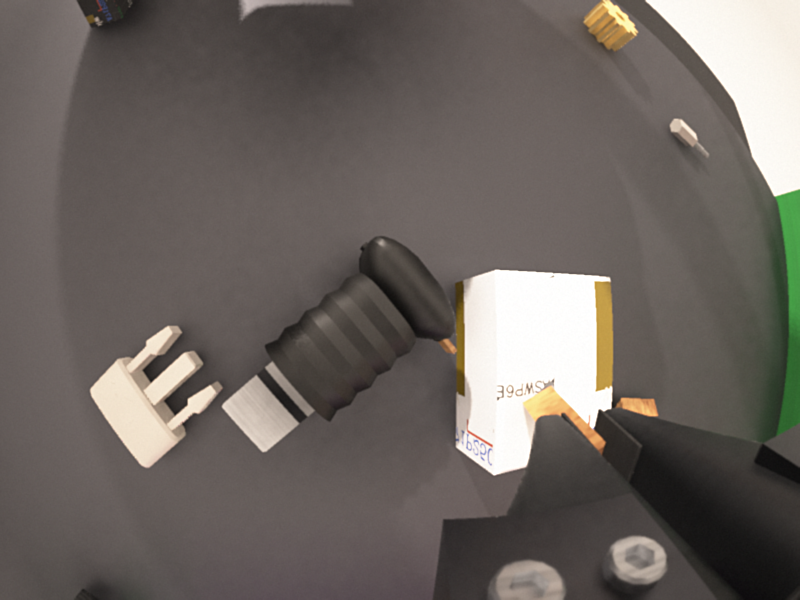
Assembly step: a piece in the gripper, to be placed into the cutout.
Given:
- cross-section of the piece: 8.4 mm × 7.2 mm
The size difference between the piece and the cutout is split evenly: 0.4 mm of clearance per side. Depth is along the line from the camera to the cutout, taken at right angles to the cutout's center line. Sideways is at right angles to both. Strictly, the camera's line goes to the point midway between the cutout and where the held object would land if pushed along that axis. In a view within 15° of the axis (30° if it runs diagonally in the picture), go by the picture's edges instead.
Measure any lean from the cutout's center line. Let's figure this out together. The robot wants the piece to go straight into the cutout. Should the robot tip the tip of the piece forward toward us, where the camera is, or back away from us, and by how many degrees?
Forward toward us, 12 degrees.
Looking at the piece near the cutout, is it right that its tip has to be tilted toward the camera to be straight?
Yes
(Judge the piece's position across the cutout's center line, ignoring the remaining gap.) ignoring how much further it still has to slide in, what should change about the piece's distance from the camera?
make it farther
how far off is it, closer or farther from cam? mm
closer, 3.0 mm
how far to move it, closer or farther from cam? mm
farther, 3.0 mm
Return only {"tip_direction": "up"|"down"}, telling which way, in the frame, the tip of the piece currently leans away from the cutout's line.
{"tip_direction": "up"}
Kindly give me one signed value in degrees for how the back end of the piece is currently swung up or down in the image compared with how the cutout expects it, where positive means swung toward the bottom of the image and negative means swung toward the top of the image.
+17°
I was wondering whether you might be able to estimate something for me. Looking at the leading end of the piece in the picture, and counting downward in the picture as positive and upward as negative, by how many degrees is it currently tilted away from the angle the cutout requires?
-17°
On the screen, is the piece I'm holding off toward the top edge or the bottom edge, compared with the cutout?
bottom
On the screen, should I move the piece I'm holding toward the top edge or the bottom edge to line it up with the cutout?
top
